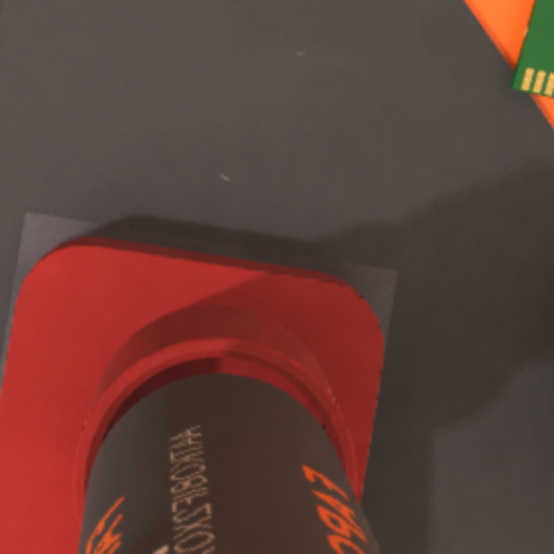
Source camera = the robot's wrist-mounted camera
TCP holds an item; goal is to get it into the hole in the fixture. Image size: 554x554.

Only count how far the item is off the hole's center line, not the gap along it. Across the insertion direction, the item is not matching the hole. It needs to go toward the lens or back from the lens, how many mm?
Back from the lens, 2.7 mm.

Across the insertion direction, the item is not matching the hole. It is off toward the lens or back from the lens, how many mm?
Toward the lens, 2.7 mm.

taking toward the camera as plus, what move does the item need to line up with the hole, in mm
-2.7 mm

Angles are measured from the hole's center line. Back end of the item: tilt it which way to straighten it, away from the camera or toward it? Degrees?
Toward the camera, 2.4°

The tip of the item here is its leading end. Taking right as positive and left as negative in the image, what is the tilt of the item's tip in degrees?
-2.5°

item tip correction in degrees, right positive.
2.5

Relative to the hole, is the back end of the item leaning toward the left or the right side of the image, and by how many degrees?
Toward the right side, 2.5 degrees
